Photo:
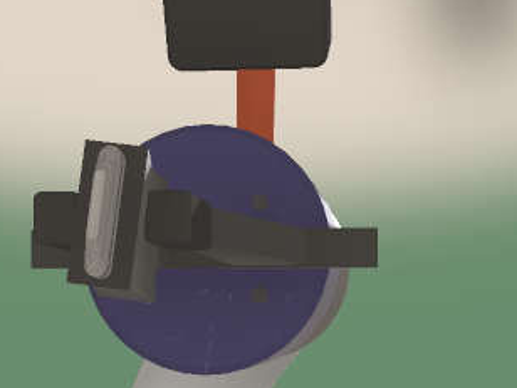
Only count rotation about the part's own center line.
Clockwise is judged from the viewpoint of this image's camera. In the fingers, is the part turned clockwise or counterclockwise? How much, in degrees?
clockwise, 7°
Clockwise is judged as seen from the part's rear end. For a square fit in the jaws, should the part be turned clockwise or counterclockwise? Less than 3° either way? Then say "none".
clockwise
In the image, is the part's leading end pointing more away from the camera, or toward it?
toward
